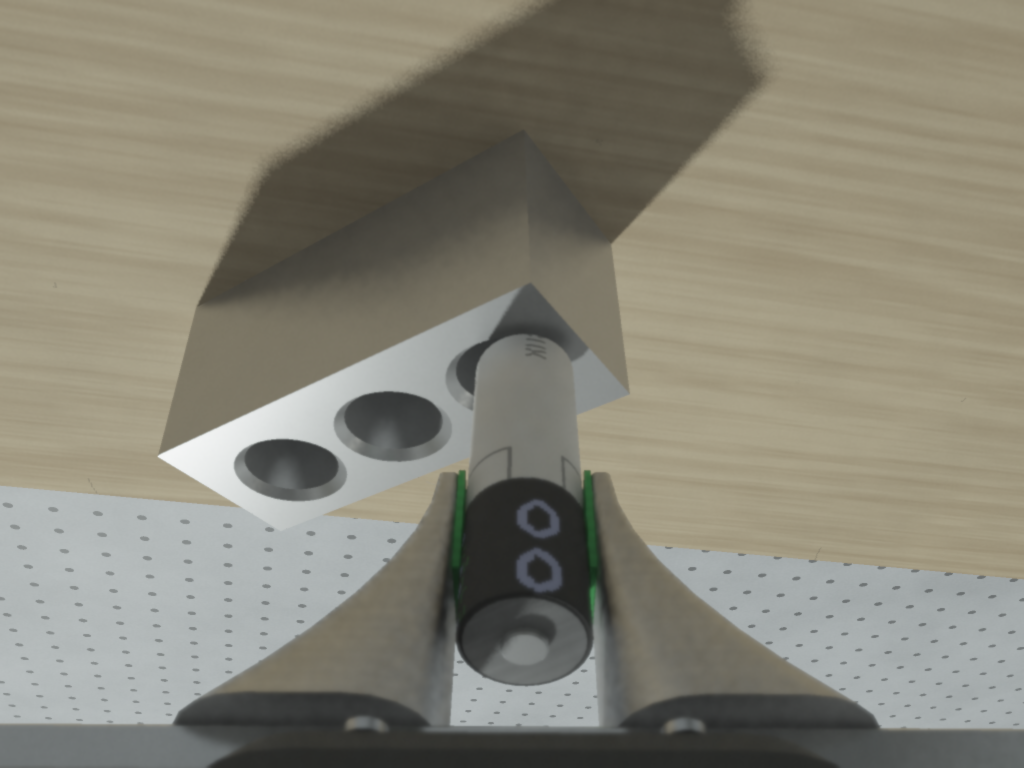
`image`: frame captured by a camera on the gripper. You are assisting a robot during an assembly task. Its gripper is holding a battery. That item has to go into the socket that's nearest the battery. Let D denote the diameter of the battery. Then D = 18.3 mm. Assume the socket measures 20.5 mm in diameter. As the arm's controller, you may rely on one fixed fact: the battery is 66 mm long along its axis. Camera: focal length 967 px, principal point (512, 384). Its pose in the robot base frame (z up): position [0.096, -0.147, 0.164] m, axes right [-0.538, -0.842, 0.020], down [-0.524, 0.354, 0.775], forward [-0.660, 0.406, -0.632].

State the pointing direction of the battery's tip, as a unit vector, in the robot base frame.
[-0.27, 0.14, -0.95]
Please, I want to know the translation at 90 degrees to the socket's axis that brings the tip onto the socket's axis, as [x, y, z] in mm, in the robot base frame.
[-3.2, 5.7, 0.0]
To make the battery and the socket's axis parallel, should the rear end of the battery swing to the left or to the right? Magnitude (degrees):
right, 1 degree
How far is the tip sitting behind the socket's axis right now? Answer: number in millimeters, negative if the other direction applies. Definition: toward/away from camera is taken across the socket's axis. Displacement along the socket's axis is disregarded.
-6
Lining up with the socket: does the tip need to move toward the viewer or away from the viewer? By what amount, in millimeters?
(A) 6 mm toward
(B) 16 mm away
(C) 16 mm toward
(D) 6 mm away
D
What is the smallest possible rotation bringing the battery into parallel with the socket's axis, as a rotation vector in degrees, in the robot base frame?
[-8, -16, 0]
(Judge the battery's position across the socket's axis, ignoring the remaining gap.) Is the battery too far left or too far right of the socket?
right
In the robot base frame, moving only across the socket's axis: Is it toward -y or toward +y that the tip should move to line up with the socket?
+y
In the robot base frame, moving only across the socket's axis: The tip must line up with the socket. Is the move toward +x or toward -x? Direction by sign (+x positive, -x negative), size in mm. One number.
-3
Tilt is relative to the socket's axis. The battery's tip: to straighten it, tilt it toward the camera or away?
Toward, by 17°.
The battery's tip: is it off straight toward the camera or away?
Away, by 17°.
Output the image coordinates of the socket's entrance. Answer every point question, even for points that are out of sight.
(508, 379)
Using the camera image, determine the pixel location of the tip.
(524, 375)
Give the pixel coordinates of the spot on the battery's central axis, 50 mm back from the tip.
(524, 562)
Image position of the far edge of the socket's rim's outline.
(509, 411)
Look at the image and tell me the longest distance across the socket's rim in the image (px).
104 px
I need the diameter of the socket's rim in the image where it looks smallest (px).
66 px
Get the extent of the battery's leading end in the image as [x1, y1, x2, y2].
[476, 333, 573, 414]
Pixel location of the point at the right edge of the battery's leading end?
(573, 374)
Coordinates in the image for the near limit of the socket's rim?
(506, 344)
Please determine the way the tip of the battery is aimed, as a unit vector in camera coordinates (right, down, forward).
[0.01, -0.55, 0.84]
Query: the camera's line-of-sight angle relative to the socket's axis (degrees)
51 degrees
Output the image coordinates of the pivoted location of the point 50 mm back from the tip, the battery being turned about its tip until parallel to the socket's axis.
(533, 622)
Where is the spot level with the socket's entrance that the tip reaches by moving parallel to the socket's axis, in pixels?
(524, 360)
